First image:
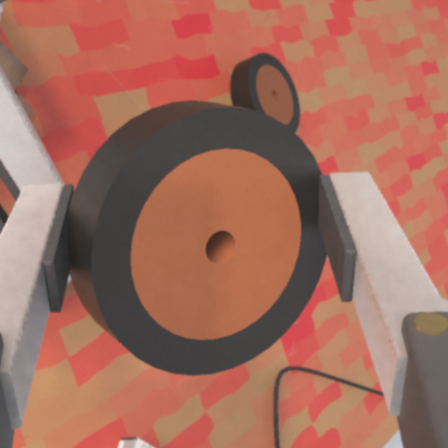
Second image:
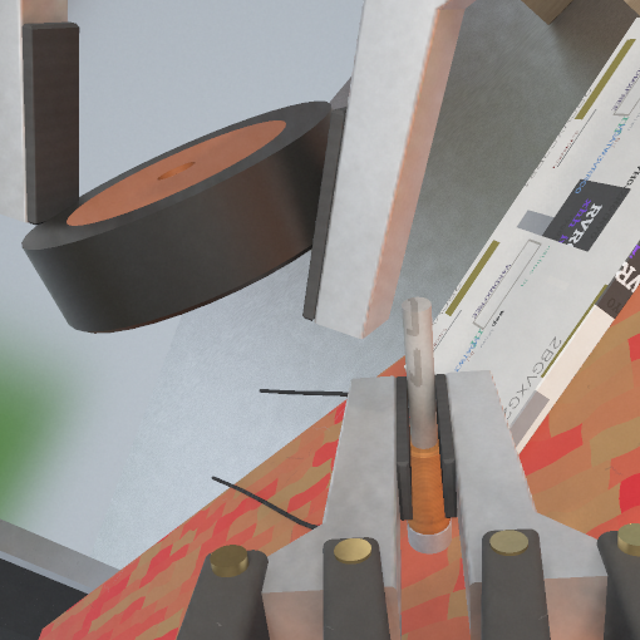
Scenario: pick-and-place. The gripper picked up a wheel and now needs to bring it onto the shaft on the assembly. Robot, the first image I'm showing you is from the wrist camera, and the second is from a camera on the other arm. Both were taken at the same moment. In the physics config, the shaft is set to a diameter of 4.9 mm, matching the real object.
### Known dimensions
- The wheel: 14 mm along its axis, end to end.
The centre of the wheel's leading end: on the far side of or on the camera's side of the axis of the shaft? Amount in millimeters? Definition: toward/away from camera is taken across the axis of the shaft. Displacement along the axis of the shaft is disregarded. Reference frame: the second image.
Far side, 7.9 mm

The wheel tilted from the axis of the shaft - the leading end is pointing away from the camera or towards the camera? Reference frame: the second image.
Towards

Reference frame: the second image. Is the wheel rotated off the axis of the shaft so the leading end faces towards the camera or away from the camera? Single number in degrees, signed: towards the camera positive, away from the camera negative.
10

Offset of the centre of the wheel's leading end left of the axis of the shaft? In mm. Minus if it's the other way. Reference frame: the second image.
30.9

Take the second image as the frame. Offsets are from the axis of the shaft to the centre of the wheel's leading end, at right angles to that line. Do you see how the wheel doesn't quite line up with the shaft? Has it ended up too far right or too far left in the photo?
It's ended up too far left.

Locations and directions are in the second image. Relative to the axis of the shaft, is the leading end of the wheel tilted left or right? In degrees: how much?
Right, 15°

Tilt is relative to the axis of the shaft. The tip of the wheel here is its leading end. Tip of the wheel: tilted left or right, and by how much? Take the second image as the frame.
Right by 15°
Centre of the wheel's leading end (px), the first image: (185, 230)
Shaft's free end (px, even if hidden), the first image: (37, 274)
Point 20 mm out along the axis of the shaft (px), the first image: (36, 307)
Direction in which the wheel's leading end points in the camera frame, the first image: [-0.48, -0.28, 0.83]
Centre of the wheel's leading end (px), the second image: (216, 253)
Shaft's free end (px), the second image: (416, 304)
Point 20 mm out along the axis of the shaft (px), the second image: (409, 186)
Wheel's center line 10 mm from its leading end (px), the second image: (188, 194)
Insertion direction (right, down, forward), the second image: [0.08, 0.77, 0.63]
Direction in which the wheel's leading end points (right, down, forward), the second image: [0.36, 0.80, 0.48]
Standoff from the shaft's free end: 9.6 mm
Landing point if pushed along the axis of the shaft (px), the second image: (227, 305)
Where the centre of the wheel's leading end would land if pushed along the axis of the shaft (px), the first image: (177, 218)
